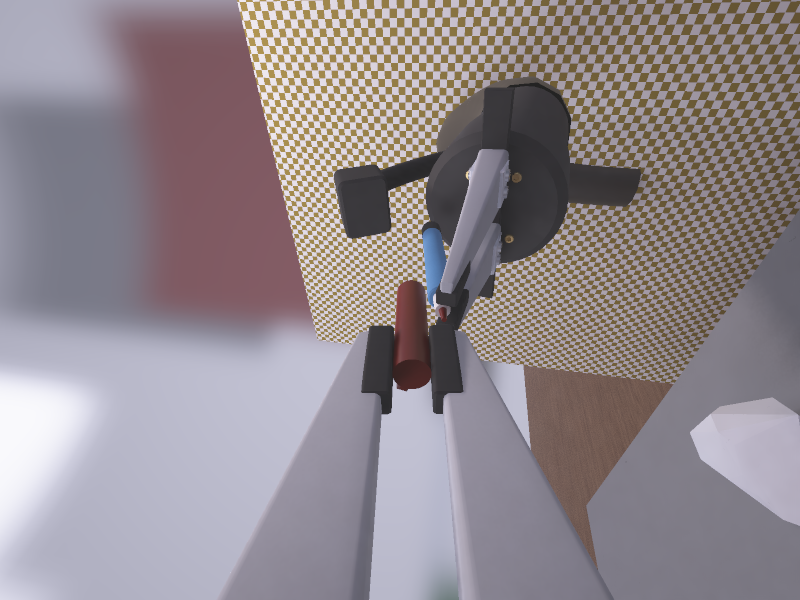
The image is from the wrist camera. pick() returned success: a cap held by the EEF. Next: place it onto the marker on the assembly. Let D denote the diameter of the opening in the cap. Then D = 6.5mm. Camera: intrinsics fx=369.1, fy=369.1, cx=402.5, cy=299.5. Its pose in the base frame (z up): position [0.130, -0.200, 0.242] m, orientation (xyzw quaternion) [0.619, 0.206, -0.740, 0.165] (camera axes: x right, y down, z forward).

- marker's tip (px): (444, 319)
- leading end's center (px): (411, 292)
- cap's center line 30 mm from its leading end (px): (411, 351)
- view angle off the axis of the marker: 34°
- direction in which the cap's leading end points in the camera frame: [0.01, -0.51, 0.86]
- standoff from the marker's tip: 2.0 mm
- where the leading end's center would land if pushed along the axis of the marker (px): (411, 289)
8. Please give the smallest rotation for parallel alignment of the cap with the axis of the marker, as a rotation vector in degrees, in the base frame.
[0, 0, 0]
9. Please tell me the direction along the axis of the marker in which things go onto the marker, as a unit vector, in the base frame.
[-0.99, 0.00, 0.17]
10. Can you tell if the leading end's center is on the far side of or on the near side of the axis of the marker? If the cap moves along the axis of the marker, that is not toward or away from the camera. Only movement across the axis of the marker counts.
near side
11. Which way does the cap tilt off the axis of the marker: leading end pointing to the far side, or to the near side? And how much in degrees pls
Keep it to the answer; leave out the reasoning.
0°
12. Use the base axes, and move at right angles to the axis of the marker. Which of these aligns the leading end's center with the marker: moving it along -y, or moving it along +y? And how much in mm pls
-y, 11.7 mm
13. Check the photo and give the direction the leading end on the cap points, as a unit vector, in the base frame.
[-0.99, 0.00, 0.17]
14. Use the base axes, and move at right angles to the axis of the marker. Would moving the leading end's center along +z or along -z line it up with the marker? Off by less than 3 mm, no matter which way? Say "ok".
-z
